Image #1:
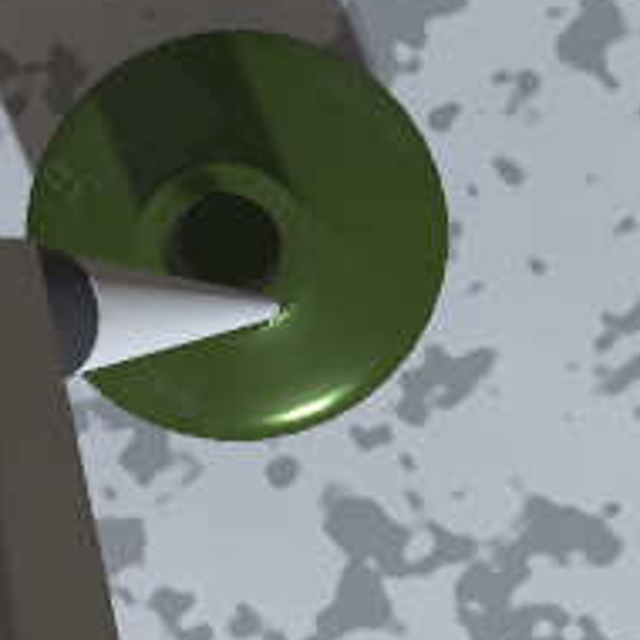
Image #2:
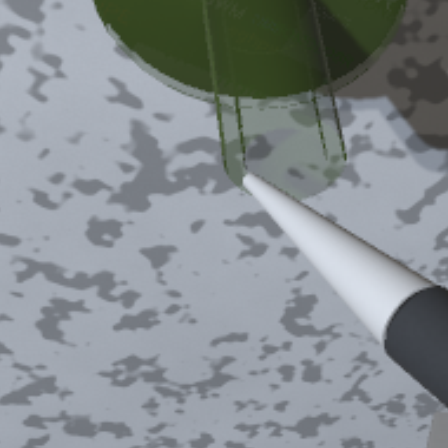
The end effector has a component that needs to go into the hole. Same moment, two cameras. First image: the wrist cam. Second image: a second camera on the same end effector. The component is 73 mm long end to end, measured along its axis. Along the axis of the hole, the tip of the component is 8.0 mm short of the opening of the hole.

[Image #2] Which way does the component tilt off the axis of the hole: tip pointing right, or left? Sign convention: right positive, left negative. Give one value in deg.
-32.1
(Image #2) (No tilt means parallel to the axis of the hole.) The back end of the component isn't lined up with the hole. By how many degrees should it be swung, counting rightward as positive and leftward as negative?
-32.1°
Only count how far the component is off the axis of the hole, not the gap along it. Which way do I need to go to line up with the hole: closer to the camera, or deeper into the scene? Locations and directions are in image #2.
Deeper into the scene.
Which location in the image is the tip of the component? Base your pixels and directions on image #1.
(269,307)
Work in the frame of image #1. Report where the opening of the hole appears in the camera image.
(221,250)
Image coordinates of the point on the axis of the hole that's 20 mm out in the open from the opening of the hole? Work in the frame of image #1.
(215,259)
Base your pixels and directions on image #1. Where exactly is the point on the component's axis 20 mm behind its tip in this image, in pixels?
(150,311)
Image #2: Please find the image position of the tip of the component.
(249,179)
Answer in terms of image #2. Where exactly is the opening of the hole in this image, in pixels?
(285,159)
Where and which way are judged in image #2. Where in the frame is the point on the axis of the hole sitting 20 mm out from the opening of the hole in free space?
(303,259)
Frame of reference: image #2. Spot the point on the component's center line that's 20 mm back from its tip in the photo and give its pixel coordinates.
(341,257)
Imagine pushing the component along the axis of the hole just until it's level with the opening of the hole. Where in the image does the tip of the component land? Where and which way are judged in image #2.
(243,140)
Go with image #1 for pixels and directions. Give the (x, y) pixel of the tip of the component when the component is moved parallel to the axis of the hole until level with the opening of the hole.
(269,301)
